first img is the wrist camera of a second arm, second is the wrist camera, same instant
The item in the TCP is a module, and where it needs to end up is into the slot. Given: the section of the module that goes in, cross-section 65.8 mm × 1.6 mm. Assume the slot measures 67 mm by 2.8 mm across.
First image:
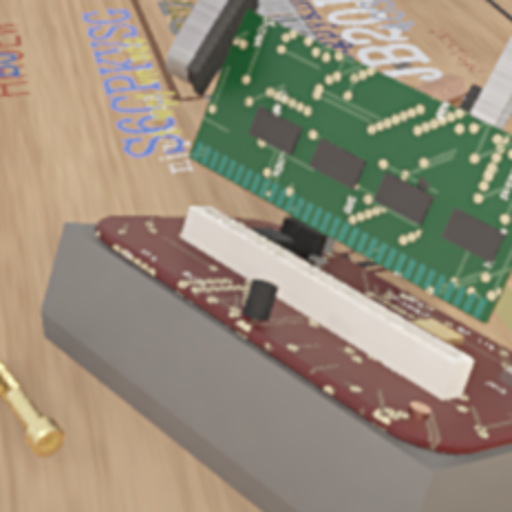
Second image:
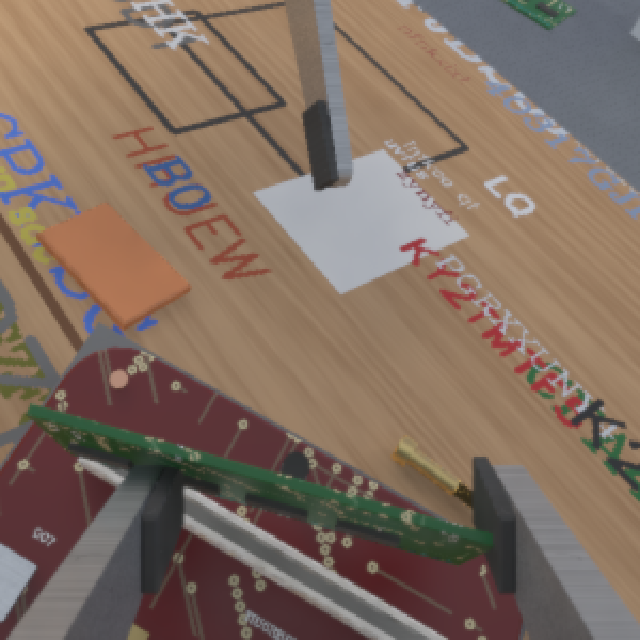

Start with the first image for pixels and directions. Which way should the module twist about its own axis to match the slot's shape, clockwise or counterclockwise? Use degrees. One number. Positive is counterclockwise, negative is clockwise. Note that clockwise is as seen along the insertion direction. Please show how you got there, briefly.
Across its leading end, its midline runs from (194, 160) to (480, 321)
Matched to the slot, that would run from (218, 162) to (460, 324)
So it's rolled about 13° counterclockwise
=> -13
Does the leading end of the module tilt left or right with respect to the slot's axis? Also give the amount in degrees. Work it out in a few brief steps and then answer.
Leading end at (328, 235)
30 mm back along its center line: (393, 81)
If it were straight, that would be at (380, 75)
The difference has a component of 14.1 px right
At about 5.8 px/mm, that's 14.1 / 5.8 = 2.4 mm
Its tail end leans asin(2.4 / 30) = 5° that way, so its leading end points left
=> Left, 5°
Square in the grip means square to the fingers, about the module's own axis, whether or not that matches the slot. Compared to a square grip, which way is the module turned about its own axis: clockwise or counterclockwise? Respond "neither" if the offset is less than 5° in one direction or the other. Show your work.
Across its leading end, its midline runs from (194, 160) to (480, 321)
Square in the fingers, that would run from (173, 162) to (491, 312)
So it's rolled about 15° clockwise
=> Clockwise
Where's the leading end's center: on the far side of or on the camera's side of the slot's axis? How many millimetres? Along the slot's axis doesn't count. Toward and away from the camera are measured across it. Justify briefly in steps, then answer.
Leading end at (328, 235), slot at (319, 275)
Gap along the axis ≈ 9.1 mm
Pushed straight in, it lands at (312, 282)
Its miss has a component of 8.9 px towards the camera
Scale that way ≈ 1.55 px/mm
Offset = 8.9 / 1.55 = 5.7 mm
=> Camera's side, 5.7 mm
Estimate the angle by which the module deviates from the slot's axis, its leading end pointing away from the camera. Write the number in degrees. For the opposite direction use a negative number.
1
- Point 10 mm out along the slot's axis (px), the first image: (335, 225)
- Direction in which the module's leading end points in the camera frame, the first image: [-0.38, 0.90, 0.22]
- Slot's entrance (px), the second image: (259, 548)
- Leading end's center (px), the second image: (261, 504)
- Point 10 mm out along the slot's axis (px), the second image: (263, 542)
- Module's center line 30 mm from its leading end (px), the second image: (255, 473)
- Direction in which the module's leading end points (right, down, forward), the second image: [-0.04, 0.50, 0.87]
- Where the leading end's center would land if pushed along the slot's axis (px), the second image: (259, 511)
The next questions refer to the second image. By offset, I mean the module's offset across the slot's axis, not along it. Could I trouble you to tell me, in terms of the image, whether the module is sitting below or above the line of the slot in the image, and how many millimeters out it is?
Above, 5.7 mm
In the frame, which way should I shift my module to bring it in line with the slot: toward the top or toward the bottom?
bottom
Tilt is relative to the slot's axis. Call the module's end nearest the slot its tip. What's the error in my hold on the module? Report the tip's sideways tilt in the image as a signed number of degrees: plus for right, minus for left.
5°
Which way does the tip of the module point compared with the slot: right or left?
Right
